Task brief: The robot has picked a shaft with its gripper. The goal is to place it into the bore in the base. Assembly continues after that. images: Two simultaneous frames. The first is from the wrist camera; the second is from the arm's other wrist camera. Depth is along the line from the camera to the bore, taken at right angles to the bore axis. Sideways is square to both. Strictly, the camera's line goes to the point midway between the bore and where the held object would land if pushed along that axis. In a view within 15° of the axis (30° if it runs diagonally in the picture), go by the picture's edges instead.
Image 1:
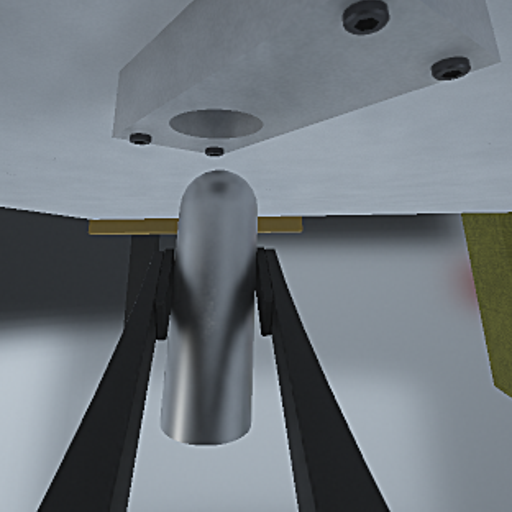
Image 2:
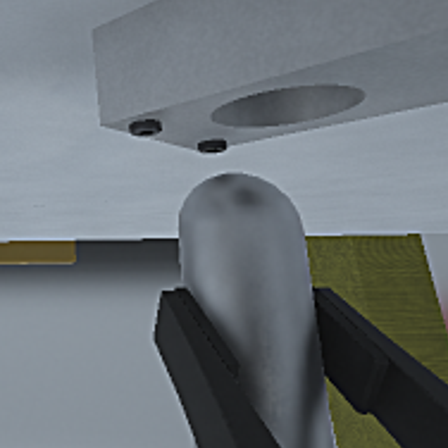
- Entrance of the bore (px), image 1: (216,125)
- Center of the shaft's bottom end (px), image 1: (221,171)
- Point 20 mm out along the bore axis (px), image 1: (215,212)
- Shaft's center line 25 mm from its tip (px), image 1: (215,266)
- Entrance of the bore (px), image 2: (283,108)
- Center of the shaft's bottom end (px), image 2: (232,174)
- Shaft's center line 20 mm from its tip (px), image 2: (243,283)
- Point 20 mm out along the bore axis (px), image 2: (310,235)
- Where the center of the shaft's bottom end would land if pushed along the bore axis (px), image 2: (226,140)
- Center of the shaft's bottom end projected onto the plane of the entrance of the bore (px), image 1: (221,147)
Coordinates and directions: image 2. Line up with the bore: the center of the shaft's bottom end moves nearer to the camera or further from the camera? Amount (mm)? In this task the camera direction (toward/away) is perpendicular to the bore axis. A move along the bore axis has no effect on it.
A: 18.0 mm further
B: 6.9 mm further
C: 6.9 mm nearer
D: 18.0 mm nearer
D
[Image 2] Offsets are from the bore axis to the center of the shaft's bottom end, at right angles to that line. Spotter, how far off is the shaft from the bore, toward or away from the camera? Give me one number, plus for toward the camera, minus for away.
-18.0 mm
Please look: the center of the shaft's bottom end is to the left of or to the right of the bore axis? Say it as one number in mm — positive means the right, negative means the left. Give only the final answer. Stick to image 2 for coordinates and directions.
-9.9
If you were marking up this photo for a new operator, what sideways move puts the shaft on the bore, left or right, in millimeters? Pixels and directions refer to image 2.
Right, 9.9 mm
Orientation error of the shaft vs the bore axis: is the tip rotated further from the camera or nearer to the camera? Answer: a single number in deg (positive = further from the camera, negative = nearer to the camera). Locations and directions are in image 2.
0
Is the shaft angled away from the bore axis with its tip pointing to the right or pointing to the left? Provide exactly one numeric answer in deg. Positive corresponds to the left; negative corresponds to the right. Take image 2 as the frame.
-3
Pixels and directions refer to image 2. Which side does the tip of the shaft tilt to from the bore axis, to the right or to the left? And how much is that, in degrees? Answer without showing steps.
3° right
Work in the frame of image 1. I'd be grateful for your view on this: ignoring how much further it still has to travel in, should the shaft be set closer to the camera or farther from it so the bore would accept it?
closer
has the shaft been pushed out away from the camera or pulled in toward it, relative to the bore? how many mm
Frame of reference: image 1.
pushed out away from the camera, 20.5 mm
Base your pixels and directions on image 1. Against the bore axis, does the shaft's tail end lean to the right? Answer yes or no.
No
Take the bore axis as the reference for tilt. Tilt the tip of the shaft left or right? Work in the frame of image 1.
Left
